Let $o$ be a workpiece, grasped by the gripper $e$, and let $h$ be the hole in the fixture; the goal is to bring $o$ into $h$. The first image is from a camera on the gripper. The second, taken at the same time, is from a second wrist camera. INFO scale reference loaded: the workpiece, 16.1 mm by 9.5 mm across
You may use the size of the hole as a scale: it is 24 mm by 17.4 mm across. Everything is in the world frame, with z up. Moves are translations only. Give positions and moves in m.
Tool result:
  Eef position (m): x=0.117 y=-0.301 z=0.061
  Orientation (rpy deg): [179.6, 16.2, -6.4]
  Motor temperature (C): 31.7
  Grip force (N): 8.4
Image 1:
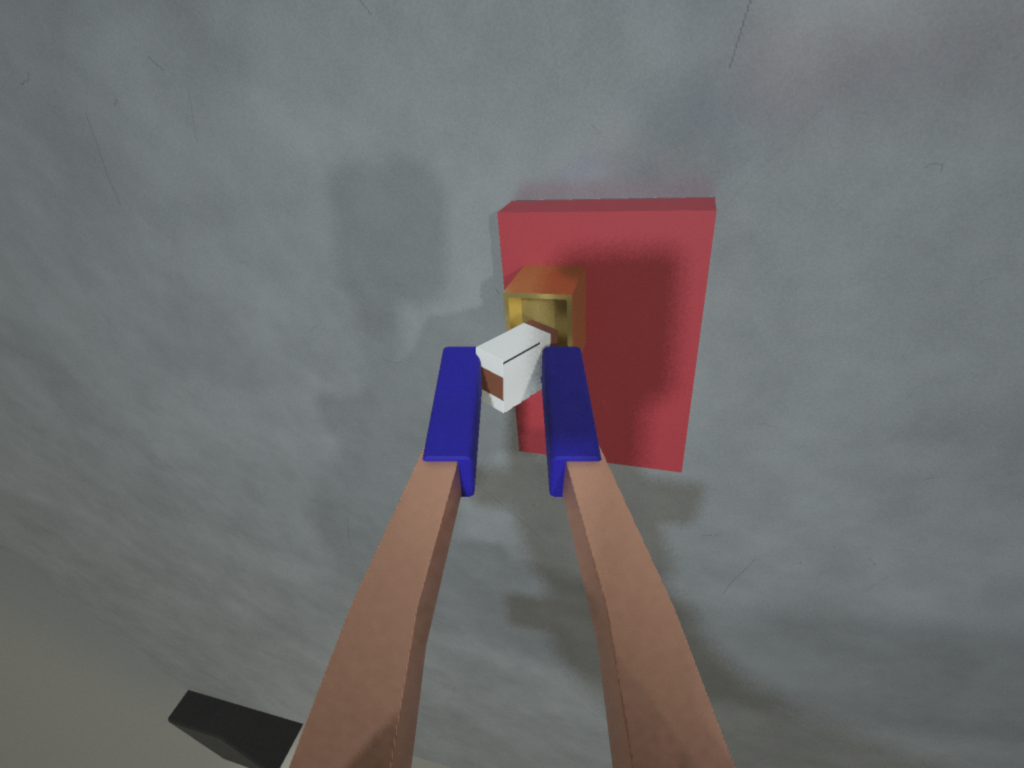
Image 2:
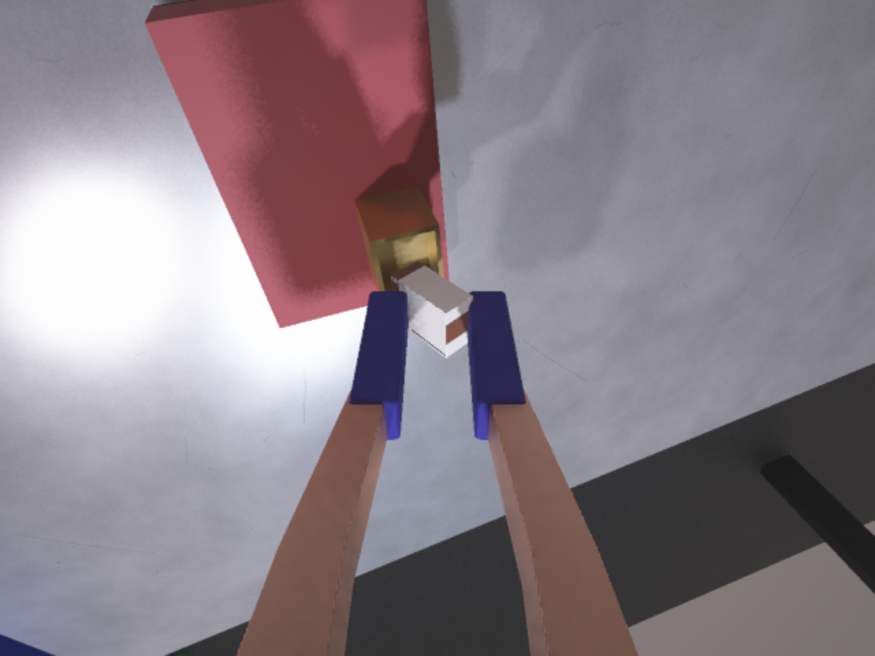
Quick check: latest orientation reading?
[179.6, 16.2, -6.4]
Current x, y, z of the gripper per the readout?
x=0.117 y=-0.301 z=0.061
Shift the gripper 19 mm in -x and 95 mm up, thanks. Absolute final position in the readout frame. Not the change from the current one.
x=0.098 y=-0.301 z=0.156
